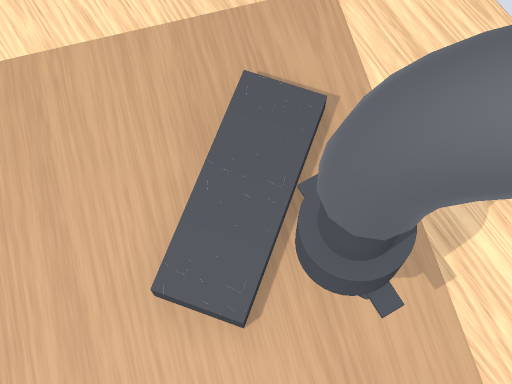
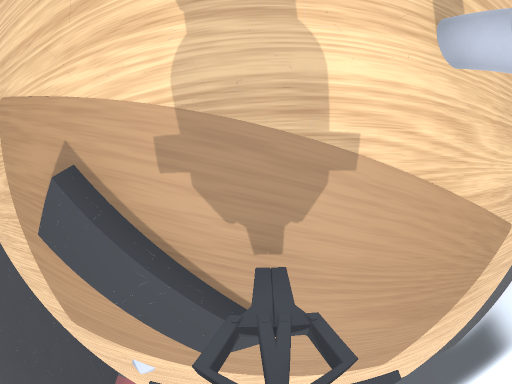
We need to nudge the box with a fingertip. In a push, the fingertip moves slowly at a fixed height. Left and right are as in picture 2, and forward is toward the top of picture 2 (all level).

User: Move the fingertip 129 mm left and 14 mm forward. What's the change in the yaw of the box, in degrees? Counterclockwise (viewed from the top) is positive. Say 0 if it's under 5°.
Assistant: 19
